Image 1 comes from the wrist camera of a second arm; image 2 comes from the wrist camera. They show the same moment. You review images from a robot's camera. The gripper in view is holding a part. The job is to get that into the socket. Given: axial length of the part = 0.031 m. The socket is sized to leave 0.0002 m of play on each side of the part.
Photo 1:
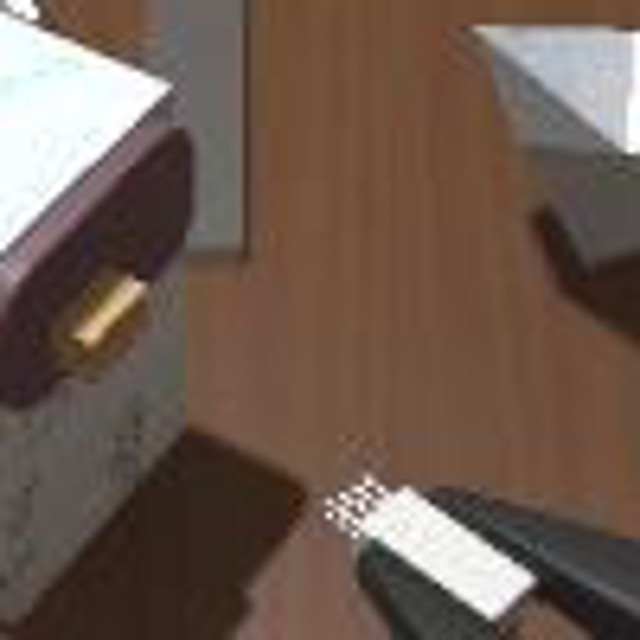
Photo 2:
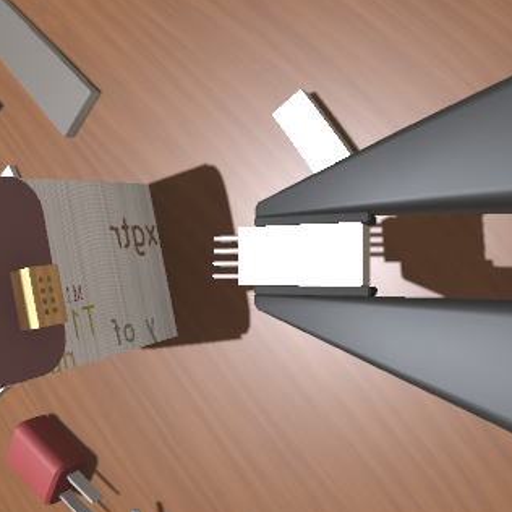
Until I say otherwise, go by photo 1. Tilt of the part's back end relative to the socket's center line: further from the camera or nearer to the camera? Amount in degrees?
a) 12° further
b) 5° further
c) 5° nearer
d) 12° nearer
c
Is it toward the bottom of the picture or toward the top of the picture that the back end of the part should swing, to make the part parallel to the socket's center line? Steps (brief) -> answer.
Tip at [344, 495]
30 mm back along its center line: [502, 608]
If it were straight, that would be at [521, 583]
The difference has a component of 30.1 px toward the bottom of the picture
At about 6.94 px/mm, that's 30.1 / 6.94 = 4.3 mm
Its back end leans asin(4.3 / 30) = 8° that way, so its tip points toward the top of the picture
=> up
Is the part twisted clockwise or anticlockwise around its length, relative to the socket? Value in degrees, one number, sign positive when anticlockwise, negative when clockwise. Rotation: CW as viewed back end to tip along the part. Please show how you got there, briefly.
Across its tip, its midline runs from [326, 510] to [362, 481]
Matched to the socket, that would run from [326, 512] to [363, 479]
So it's rolled about 7° clockwise
=> -7
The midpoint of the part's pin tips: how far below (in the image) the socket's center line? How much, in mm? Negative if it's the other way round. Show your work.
Tip at [344, 495], socket at [120, 335]
Gap along the axis ≈ 39.9 mm
Pushed straight in, it lands at [127, 387]
Its miss has a component of 44.1 px toward the bottom of the picture
Scale that way ≈ 6.49 px/mm
Offset = 44.1 / 6.49 = 6.8 mm
=> +6.8
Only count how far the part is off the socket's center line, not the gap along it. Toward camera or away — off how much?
10.7 mm away from the camera.
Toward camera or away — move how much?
10.7 mm toward the camera.
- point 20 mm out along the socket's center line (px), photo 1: [230, 388]
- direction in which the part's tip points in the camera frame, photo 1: [-0.75, -0.51, 0.43]
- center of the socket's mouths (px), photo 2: [48, 295]
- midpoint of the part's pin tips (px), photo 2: [217, 257]
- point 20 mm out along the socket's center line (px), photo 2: [107, 281]
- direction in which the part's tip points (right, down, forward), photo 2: [-0.79, -0.02, 0.61]
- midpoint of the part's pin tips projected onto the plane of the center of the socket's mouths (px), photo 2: [85, 287]
